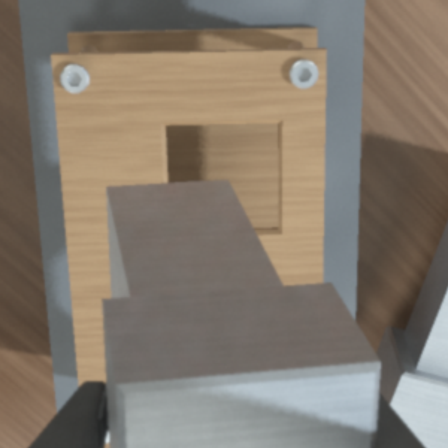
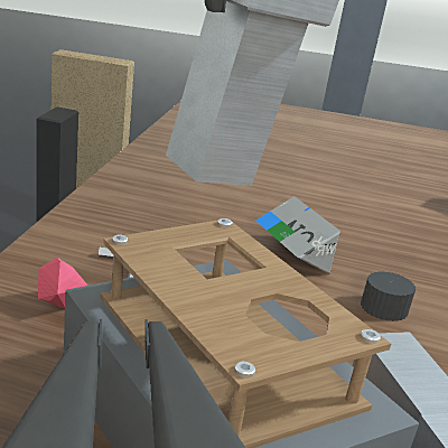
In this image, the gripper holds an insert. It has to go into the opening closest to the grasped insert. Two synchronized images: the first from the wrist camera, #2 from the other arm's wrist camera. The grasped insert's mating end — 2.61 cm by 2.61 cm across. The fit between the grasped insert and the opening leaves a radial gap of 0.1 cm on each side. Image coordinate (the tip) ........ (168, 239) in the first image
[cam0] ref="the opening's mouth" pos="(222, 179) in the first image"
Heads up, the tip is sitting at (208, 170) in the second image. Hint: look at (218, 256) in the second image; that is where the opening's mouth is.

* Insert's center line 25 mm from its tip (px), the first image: (184, 288)
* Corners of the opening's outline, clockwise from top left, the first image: (164, 126), (278, 123), (278, 230), (169, 232)
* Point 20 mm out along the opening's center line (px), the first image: (222, 205)
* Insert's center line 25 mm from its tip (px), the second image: (227, 110)
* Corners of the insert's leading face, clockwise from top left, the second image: (165, 155), (218, 159), (251, 185), (196, 181)
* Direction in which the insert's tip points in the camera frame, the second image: [-0.24, 0.86, 0.44]
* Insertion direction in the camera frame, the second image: [-0.06, 0.87, 0.49]
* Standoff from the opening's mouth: 42.0 mm
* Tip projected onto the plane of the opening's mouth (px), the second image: (196, 261)
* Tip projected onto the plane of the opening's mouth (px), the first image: (177, 181)
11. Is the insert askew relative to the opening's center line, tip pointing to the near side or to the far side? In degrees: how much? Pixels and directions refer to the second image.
4 deg to the near side
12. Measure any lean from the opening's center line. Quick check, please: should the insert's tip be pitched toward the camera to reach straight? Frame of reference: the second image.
No
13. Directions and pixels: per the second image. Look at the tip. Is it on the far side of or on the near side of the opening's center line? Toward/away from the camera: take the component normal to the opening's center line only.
Near side
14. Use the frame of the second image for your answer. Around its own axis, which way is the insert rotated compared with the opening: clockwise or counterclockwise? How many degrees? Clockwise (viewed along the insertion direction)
1 deg clockwise
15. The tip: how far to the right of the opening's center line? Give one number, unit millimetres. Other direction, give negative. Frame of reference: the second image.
-9.3
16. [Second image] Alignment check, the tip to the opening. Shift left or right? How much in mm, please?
9.3 mm right
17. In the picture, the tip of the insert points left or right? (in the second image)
left
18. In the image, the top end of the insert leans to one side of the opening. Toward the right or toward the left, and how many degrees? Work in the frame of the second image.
Toward the right, 10°
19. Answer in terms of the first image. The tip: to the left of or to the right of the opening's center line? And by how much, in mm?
11.5 mm left
